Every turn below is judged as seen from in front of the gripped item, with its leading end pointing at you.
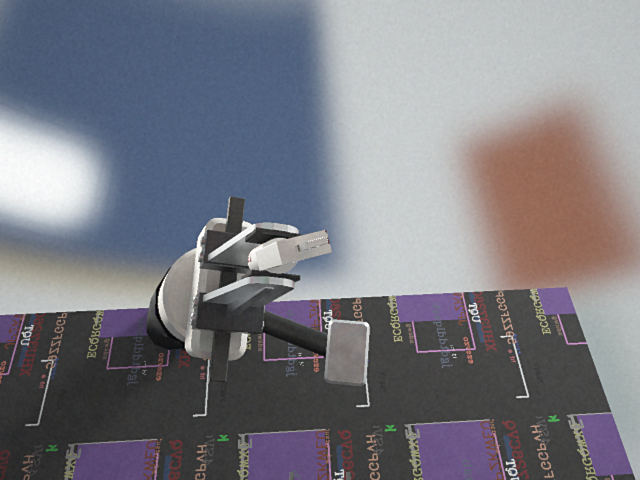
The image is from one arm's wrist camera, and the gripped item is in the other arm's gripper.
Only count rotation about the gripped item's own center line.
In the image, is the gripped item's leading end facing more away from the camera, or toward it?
toward
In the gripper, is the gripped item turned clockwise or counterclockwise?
counterclockwise
